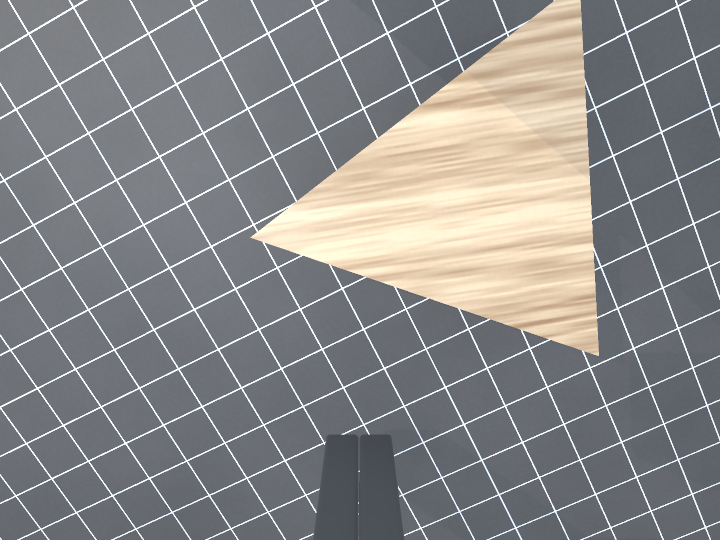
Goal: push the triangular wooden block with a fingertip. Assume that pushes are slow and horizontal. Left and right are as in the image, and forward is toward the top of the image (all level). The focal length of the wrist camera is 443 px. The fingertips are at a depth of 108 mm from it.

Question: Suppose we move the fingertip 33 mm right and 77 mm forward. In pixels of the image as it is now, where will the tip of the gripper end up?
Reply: (519, 131)

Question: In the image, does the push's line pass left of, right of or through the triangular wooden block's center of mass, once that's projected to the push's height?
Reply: Right of it

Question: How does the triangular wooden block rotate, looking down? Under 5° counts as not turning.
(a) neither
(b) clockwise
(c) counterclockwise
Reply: c

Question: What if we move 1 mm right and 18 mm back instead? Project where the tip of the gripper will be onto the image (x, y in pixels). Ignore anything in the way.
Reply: (362, 525)

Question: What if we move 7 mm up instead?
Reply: (357, 480)
